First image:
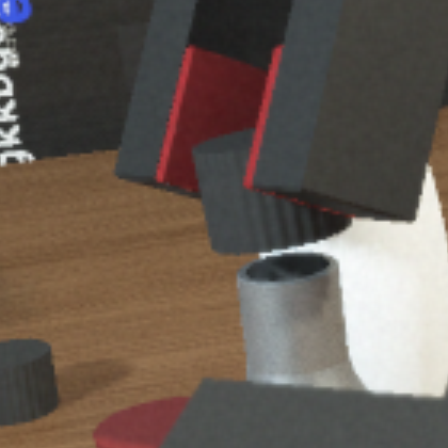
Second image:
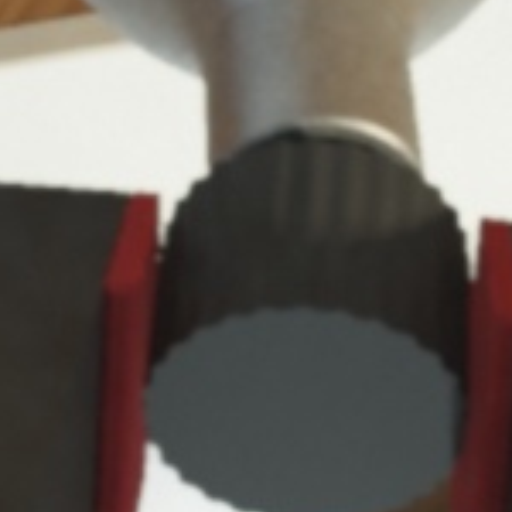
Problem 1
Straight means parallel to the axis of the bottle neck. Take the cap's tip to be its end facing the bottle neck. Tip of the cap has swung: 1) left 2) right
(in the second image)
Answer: 2
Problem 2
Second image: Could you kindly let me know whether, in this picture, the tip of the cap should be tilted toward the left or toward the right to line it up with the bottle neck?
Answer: The tip should be tilted toward the left.
